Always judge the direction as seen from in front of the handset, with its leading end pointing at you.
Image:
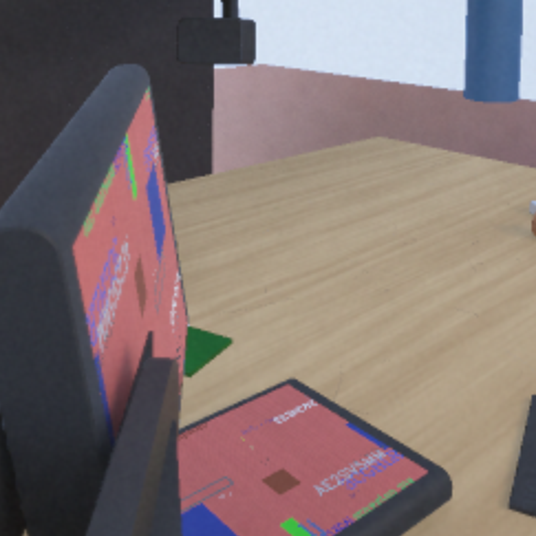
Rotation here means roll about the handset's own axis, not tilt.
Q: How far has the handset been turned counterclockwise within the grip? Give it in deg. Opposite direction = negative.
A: -9
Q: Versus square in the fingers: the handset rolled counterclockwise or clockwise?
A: clockwise
